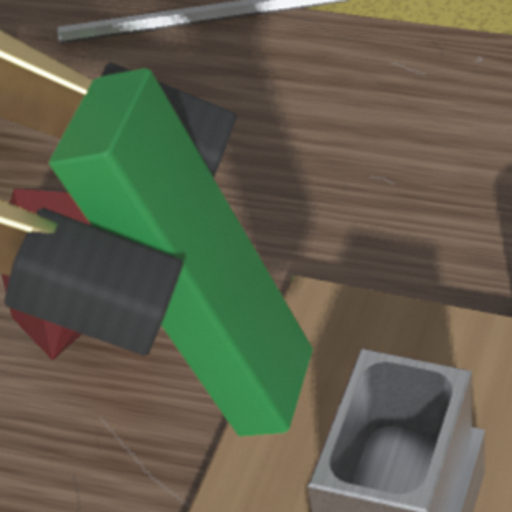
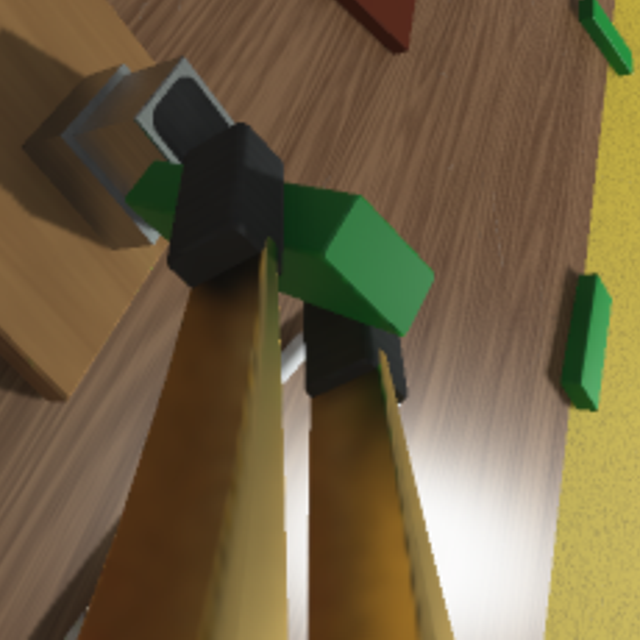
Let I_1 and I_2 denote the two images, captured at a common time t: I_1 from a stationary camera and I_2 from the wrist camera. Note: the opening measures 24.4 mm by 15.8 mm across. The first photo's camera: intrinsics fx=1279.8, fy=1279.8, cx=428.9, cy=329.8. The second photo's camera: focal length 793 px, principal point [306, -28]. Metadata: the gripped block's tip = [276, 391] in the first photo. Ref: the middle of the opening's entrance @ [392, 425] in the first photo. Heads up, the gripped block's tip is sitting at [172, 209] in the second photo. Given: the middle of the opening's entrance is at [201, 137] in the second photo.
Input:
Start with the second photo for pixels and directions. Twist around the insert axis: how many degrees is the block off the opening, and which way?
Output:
6°, counterclockwise
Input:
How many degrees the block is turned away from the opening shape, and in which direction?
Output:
6° counterclockwise
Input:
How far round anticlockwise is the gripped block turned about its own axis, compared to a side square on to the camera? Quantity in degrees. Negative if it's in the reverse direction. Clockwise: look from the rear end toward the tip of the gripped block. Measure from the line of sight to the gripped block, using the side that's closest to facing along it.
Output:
-23
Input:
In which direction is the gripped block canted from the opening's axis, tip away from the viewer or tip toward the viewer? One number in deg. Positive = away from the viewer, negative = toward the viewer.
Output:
15
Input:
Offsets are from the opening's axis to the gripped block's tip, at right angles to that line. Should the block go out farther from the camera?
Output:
Yes
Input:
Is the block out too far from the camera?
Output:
No
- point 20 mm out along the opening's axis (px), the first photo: [386, 350]
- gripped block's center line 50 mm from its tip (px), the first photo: [127, 157]
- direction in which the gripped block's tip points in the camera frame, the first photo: [0.32, 0.66, 0.68]
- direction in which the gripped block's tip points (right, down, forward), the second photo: [-0.59, 0.11, 0.80]
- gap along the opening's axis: 4 mm
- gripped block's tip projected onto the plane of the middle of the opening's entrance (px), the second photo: [156, 211]
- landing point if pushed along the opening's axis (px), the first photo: [279, 407]
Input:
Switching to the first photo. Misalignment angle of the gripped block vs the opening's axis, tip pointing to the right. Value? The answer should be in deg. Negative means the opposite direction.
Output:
16
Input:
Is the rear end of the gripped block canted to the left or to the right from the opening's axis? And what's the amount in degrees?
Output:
left, 16°
